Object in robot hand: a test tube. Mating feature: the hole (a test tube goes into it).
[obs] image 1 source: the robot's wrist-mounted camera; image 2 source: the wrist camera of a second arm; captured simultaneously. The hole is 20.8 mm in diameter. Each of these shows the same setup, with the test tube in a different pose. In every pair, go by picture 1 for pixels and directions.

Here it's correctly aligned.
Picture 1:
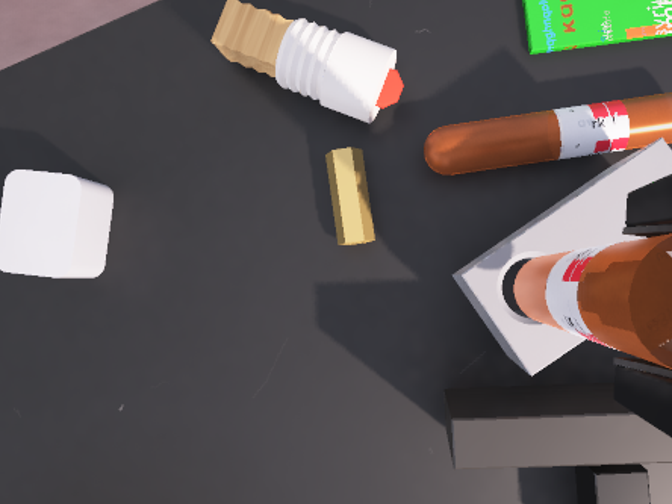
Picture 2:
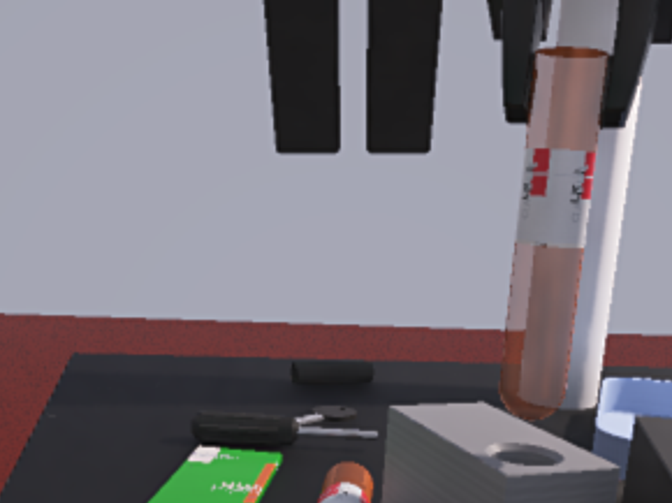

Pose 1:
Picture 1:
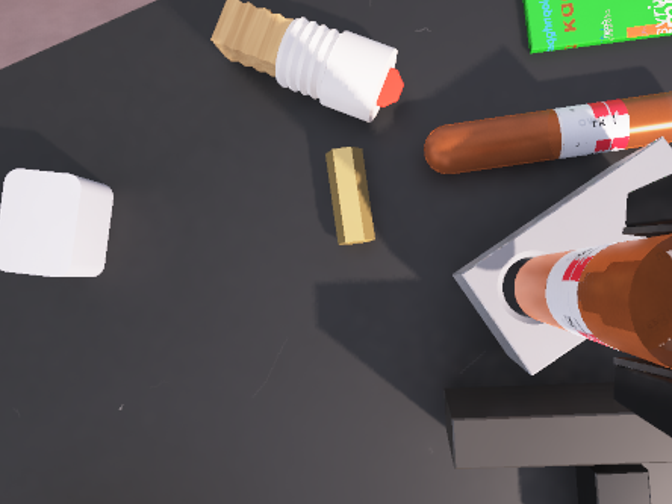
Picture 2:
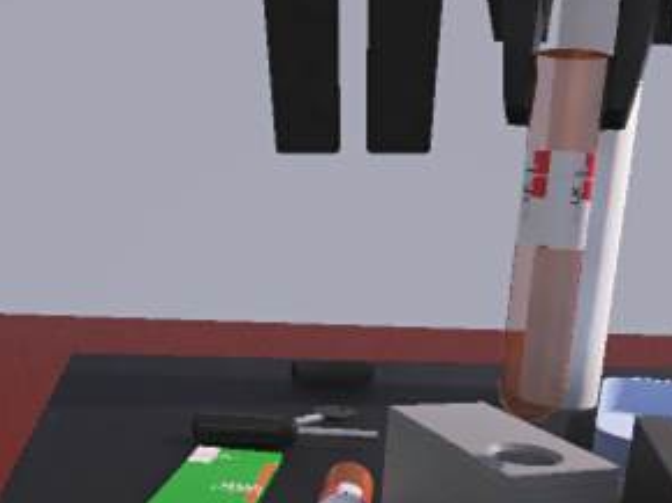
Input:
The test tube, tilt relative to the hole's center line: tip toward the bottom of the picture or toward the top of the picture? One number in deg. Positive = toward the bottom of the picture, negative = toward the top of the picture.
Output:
0

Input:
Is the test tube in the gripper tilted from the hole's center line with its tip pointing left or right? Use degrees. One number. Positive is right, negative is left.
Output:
0

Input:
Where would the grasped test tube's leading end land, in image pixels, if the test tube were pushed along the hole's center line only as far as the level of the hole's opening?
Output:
[534, 287]

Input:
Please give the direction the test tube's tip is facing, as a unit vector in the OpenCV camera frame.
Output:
[0.04, 0.05, 1.00]

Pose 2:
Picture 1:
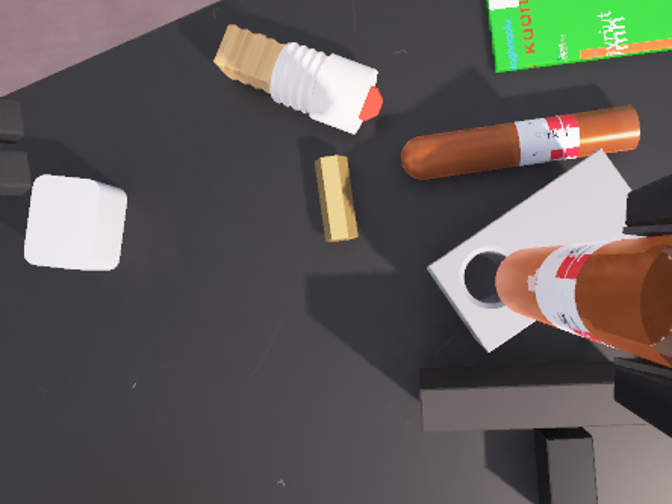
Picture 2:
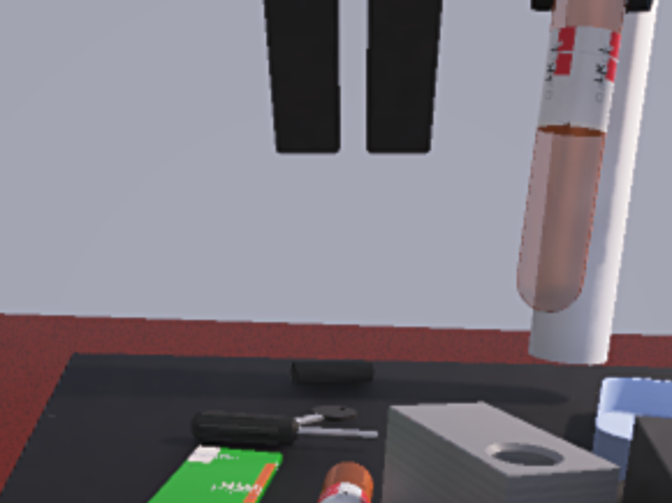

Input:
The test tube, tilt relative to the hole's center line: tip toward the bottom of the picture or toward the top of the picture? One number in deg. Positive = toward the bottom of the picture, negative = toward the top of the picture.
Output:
-1

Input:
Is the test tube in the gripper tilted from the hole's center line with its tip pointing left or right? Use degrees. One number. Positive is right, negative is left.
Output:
-4

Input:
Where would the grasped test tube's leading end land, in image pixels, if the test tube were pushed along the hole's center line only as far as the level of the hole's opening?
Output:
[501, 280]

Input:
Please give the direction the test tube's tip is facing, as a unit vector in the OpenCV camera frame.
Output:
[-0.03, 0.03, 1.00]

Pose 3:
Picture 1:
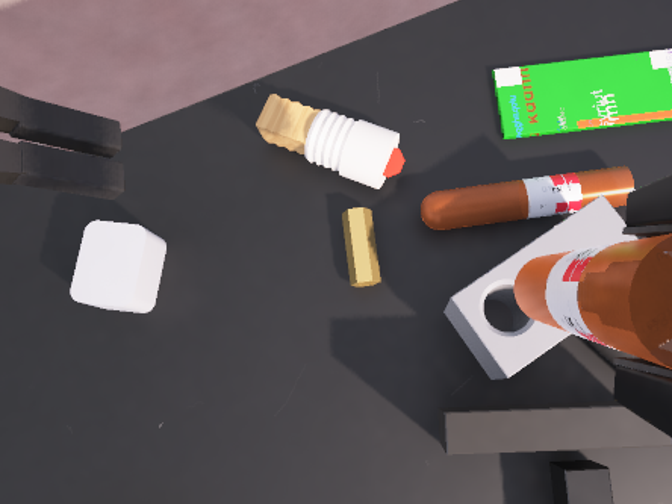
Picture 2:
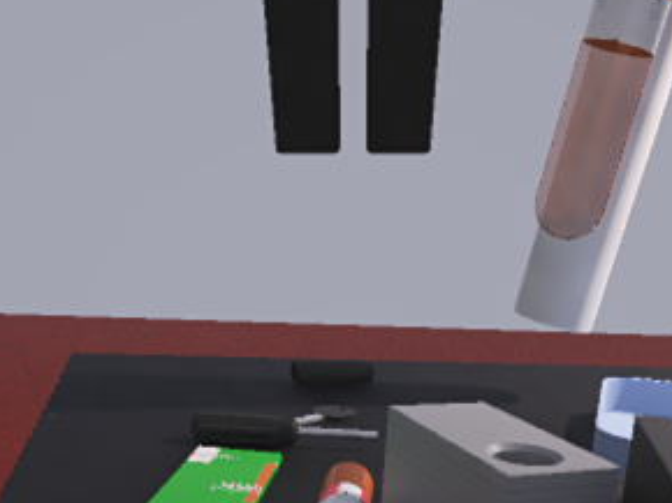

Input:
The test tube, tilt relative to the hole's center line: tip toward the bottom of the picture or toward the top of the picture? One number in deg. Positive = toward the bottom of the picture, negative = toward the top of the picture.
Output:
-10

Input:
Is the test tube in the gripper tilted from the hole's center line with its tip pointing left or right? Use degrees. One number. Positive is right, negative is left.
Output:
1

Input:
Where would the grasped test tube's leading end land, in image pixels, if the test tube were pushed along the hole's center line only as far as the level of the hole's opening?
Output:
[506, 314]

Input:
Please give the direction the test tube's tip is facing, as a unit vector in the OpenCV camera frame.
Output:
[0.04, 0.05, 1.00]

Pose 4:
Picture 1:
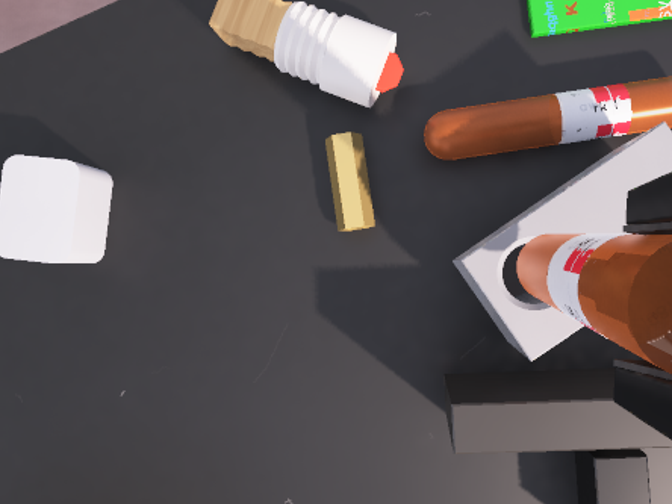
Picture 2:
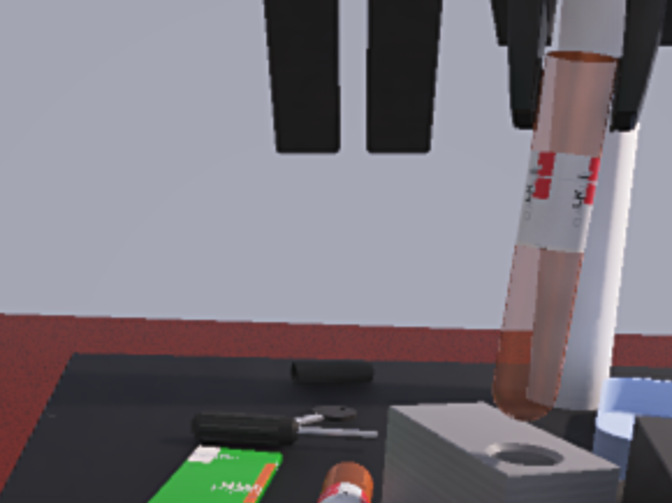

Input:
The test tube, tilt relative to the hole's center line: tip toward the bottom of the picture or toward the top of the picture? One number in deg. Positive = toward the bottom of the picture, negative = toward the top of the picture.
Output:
-3

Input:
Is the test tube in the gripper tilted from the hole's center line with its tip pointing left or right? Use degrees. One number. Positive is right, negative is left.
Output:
0

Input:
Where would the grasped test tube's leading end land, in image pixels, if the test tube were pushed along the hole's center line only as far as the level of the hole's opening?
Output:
[537, 265]

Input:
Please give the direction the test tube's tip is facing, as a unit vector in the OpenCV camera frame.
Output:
[0.05, -0.02, 1.00]
